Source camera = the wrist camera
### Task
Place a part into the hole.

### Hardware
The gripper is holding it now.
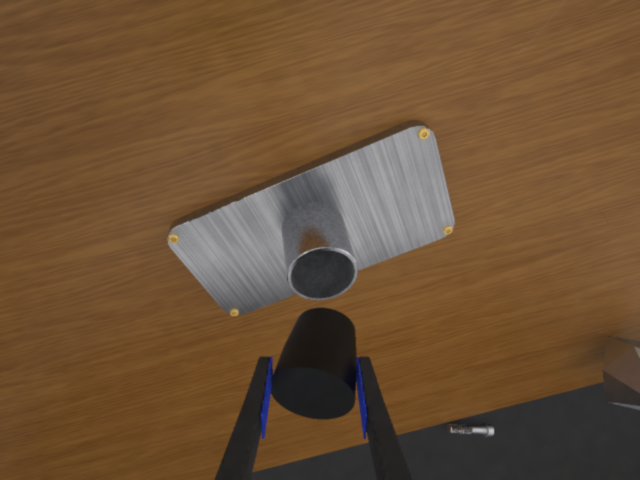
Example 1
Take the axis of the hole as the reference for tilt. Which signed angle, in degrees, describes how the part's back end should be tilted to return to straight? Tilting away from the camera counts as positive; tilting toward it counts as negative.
+4°

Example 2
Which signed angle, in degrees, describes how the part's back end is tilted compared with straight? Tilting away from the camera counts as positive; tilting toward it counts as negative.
-4°

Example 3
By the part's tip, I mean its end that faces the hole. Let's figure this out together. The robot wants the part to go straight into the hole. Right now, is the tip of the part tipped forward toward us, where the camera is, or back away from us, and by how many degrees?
Back away from us, 4 degrees.

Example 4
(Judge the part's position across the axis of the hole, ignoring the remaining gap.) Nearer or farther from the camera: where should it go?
nearer

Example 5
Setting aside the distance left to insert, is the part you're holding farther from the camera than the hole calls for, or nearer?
Farther

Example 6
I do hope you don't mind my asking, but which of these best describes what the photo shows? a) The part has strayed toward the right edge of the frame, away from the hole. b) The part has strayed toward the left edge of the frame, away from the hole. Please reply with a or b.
b

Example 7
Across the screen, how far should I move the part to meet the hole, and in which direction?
4 mm to the right

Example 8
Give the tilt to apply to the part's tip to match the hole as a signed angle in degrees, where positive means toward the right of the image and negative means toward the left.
-17°

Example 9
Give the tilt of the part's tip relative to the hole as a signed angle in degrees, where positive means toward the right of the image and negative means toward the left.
+17°

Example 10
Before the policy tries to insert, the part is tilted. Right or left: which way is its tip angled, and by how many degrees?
Right, 17 degrees
